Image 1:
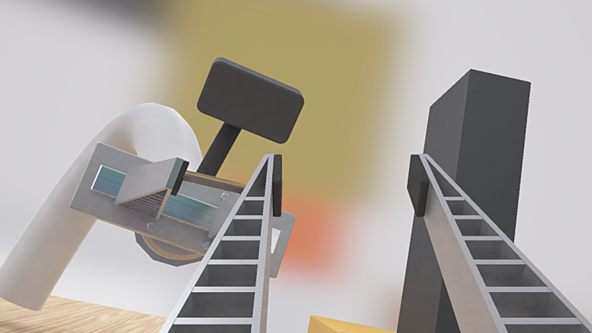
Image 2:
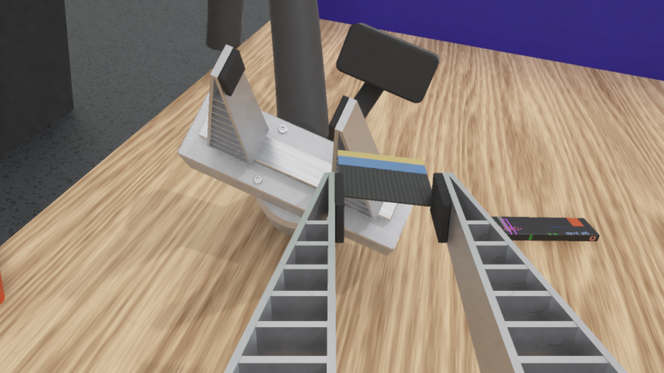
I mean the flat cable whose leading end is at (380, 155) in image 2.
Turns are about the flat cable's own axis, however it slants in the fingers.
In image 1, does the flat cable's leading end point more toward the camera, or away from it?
toward
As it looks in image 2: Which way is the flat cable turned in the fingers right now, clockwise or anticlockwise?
clockwise
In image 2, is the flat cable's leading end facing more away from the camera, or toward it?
away
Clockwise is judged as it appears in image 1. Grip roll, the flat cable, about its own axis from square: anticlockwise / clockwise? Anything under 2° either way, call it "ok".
anticlockwise
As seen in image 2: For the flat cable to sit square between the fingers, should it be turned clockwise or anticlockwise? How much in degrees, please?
anticlockwise, 7°
